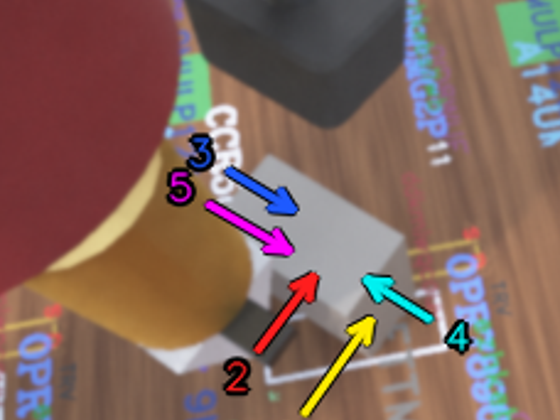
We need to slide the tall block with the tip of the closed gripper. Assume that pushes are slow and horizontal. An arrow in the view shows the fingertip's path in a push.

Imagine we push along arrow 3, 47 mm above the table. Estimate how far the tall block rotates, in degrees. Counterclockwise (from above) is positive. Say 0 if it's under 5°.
-9
